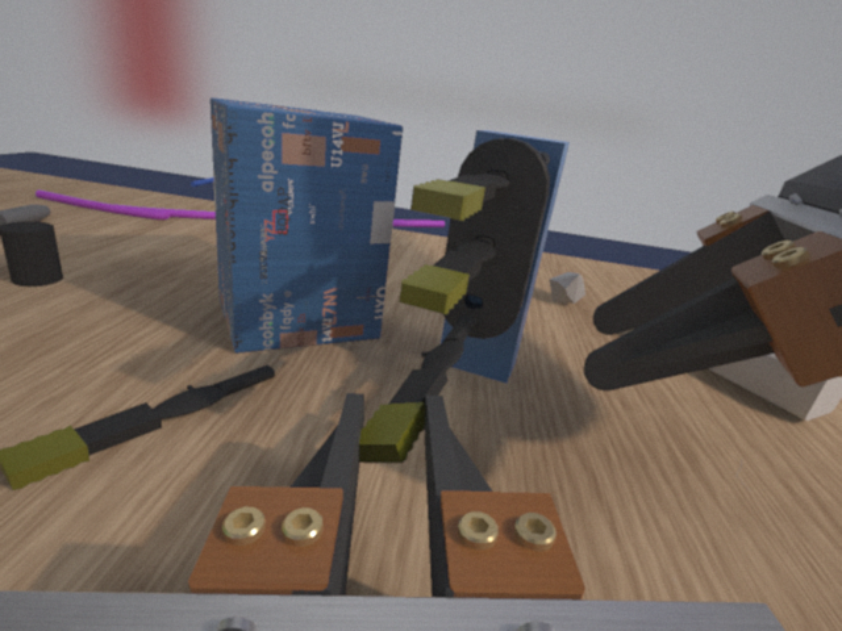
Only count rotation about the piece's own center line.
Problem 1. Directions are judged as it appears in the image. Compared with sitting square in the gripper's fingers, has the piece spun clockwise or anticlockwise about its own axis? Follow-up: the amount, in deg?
anticlockwise, 18 degrees

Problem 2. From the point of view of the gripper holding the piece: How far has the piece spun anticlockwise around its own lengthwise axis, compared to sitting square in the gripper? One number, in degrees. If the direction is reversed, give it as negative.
+18

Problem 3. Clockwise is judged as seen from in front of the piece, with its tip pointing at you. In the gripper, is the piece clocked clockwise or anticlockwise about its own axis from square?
clockwise
